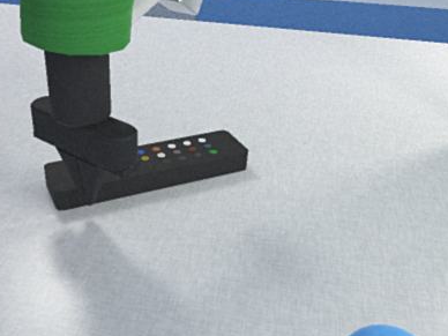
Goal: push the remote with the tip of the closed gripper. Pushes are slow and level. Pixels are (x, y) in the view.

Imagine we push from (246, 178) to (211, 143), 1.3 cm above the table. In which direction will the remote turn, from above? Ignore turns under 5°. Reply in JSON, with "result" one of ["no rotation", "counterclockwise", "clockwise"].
{"result": "counterclockwise"}
